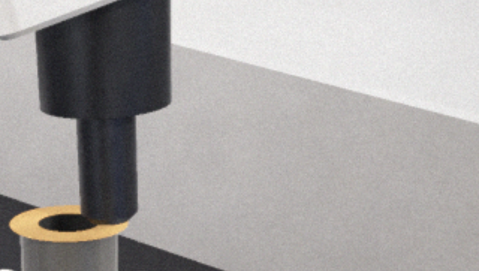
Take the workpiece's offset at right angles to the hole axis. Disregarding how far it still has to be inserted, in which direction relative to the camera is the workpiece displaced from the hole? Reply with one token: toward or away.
toward
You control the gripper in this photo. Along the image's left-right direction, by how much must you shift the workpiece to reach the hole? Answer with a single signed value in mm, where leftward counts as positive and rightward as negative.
+4.0 mm
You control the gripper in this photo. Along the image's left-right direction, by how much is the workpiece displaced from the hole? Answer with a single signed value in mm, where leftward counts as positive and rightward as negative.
-4.0 mm
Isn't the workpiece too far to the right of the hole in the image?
Yes
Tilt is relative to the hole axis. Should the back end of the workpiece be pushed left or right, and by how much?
Right, 2.3°
